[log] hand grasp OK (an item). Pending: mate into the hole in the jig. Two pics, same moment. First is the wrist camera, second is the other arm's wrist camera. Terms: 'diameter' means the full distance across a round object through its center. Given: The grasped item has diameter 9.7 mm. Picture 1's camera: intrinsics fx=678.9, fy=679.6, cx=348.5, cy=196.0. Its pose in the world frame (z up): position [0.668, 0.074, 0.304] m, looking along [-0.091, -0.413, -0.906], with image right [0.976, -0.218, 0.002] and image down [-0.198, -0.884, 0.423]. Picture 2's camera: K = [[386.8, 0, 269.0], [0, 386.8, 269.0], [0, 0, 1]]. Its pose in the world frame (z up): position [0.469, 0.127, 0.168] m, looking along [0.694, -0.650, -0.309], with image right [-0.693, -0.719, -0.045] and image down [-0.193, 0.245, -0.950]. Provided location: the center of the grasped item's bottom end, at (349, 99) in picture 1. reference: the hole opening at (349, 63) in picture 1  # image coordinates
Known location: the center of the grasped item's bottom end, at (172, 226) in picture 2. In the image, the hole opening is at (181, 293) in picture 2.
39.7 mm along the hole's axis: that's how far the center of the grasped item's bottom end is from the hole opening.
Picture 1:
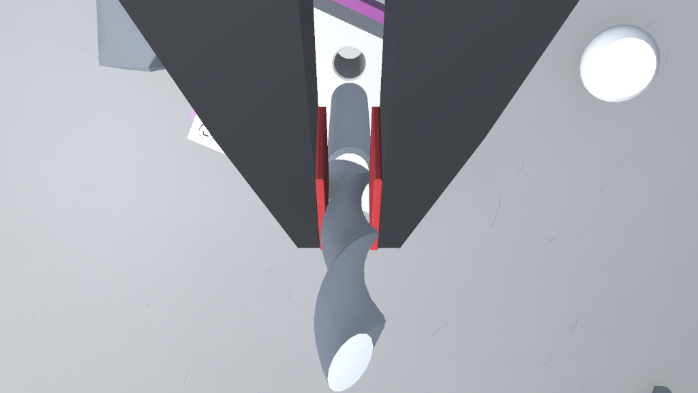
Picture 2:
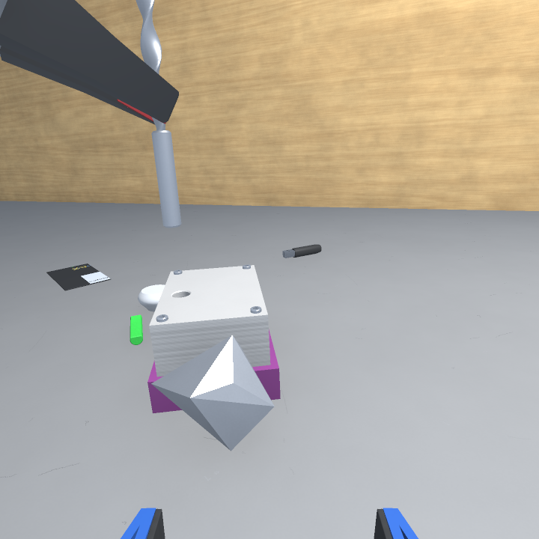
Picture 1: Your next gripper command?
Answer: It's lined up and straight, so slide it straight in.
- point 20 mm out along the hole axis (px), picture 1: (350, 80)
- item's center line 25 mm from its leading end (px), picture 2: (167, 179)
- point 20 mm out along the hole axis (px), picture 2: (176, 260)
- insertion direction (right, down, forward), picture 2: [0.04, 0.95, 0.31]
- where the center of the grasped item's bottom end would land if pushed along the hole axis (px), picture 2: (181, 294)
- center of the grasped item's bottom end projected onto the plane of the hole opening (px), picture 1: (349, 63)

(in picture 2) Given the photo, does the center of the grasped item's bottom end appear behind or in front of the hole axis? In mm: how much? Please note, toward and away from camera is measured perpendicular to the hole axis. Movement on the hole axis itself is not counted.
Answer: 0.3 mm in front
